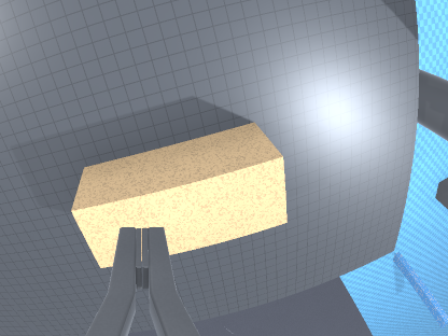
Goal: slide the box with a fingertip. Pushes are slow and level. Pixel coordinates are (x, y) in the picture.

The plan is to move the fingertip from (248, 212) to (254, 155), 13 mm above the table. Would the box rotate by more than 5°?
Yes.
